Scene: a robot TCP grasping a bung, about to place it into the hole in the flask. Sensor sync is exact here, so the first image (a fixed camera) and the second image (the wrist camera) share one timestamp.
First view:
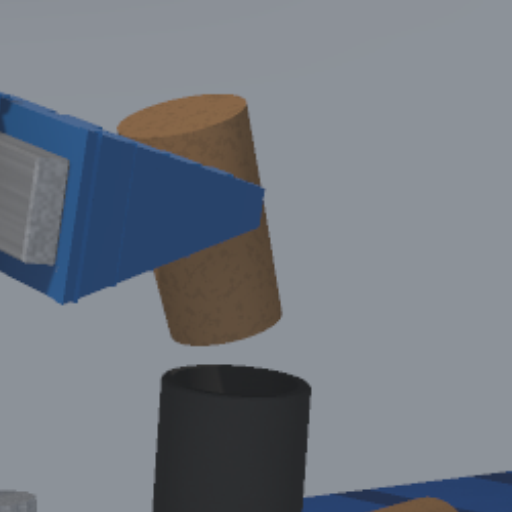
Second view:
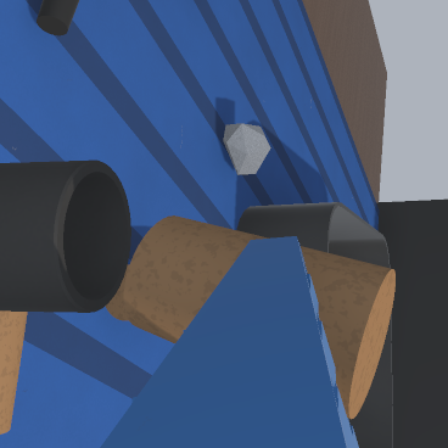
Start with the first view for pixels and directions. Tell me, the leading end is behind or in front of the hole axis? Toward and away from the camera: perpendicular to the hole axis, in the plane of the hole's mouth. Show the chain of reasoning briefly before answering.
The first view: leading end at (226, 323), hole at (236, 380)
The second view: leading end at (160, 271), hole at (98, 235)
Let g be the gap along the axis, d the offset away from the first view's camera, and s the offset to the right in the first view
s ≈ -2.5 mm
In the first view it looks 10.0 mm out along the axis: 0.98 g + 0.21 d = 10.0
In the second view it looks 6.4 mm across the axis (down is positive): -0.85 d - 0.53 s = 6.4
Solving: g = 11.5 mm, d = -6.0 mm
Answer: In front

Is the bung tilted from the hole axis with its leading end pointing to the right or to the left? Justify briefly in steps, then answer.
Leading end at (226, 323)
30 mm back along its center line: (192, 166)
If it were straight, that would be at (237, 158)
The difference has a component of 44.3 px to the left
At about 5.63 px/mm, that's 44.3 / 5.63 = 7.9 mm
Its tail end leans asin(7.9 / 30) = 15° that way, so its leading end points to the right
Answer: Right

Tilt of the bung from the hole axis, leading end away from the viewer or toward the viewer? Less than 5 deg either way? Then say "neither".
Away

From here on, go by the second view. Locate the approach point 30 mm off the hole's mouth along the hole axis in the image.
(260, 234)

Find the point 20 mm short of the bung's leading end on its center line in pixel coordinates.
(260, 304)

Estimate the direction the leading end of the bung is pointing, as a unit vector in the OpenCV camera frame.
[-0.91, -0.22, 0.34]

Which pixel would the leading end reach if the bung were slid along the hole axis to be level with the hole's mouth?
(100, 271)

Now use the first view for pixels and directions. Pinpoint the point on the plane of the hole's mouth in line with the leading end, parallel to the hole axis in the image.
(221, 386)

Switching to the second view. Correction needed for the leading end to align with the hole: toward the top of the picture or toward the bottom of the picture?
Up
